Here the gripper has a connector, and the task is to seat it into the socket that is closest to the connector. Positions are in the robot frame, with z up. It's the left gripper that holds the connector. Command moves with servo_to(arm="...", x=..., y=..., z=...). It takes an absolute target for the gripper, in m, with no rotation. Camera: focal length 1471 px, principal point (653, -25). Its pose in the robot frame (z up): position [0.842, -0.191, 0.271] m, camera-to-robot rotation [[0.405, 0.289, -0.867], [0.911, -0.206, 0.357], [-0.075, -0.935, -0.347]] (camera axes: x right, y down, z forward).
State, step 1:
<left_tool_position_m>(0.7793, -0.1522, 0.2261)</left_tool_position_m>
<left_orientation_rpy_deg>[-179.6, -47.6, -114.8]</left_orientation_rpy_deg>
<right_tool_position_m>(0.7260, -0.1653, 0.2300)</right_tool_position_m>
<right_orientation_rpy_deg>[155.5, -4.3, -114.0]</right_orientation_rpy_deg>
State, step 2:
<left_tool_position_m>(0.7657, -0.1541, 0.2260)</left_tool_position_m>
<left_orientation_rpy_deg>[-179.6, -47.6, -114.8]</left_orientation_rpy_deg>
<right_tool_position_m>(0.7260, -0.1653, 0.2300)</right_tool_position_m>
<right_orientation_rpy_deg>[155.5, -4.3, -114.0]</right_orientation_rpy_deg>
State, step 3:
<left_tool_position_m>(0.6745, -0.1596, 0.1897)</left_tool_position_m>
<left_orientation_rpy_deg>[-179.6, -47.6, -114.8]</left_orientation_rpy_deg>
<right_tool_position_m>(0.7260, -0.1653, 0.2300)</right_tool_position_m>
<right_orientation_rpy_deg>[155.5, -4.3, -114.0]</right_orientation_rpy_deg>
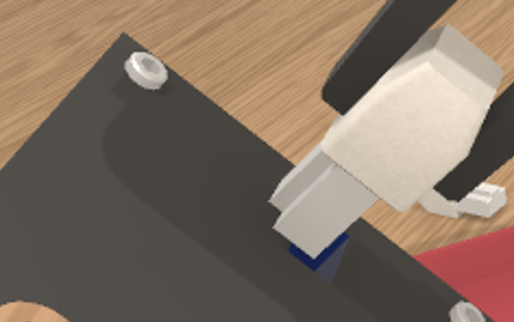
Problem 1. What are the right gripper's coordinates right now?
(0.7260, -0.1653, 0.2300)
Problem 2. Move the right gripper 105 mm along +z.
servo_to(arm="right", x=0.7260, y=-0.1653, z=0.3350)
